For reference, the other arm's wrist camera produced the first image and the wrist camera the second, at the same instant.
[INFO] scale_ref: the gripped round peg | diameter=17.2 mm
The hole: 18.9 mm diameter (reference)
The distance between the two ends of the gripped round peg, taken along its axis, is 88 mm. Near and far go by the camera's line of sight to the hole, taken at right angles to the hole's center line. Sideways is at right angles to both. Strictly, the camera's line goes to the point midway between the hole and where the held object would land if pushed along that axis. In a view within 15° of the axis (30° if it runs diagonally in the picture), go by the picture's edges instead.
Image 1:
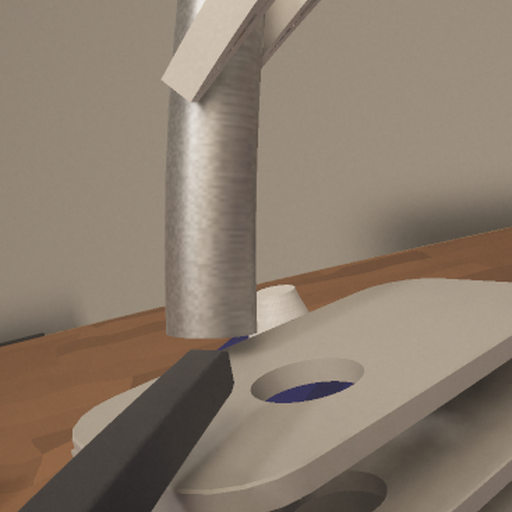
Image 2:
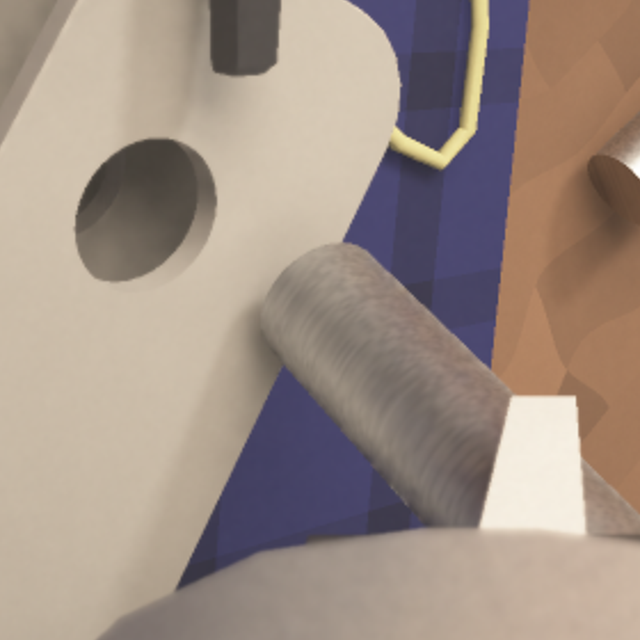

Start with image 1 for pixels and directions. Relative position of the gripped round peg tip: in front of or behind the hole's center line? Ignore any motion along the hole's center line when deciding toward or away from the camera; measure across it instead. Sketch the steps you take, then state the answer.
Image 1: tip at (211,332), hole at (307,379)
Image 2: tip at (321,302), hole at (148,215)
Let g be the gap along the axis, d the offset away from image 1's camera, and s the offset to the right in image 1
s ≈ -14.6 mm
In image 1 it looks 11.6 mm out along the axis: 0.94 g + 0.34 d + 0.02 s = 11.6
In image 2 it looks -0.1 mm across the axis (down is positive): 0.55 d + 0.83 s = -0.1
Solving: g = 4.7 mm, d = 21.9 mm
So: Behind
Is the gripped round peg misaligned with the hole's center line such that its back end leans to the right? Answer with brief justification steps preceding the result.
Tip at (211,332)
30 mm back along its center line: (211,168)
If it were straight, that would be at (181,170)
The difference has a component of 28.7 px to the right
At about 5.41 px/mm, that's 28.7 / 5.41 = 5.3 mm
Its back end leans asin(5.3 / 30) = 10° that way, so its tip points to the left
So: Yes
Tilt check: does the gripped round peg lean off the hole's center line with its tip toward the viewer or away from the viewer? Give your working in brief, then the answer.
If it were straight, the gripped round peg would be seen about 75° from end-on
It's seen about 84° from end-on
Its back end leans 84 - 75 = 9° away from the viewer, so its tip points toward the viewer
So: Toward
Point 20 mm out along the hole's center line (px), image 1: (284,257)
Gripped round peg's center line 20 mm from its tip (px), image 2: (403,387)
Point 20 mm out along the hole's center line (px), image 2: (242,263)
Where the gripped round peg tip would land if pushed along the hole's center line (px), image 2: (299,291)
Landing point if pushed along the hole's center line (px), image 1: (217,357)
